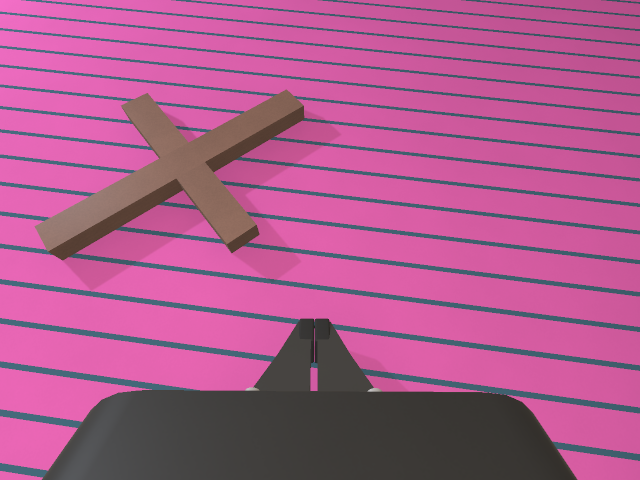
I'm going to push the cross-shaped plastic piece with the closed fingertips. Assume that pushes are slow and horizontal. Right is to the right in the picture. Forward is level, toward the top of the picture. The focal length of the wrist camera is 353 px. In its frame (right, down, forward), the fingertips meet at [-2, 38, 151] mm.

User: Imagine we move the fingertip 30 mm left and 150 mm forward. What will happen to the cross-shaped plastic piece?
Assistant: It slides, and turns counterclockwise by about 25° (seen from above).

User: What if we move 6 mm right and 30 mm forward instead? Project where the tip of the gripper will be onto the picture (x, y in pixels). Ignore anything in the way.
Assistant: [327, 263]

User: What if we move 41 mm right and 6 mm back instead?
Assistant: [411, 343]

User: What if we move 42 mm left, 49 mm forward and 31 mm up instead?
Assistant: [212, 190]
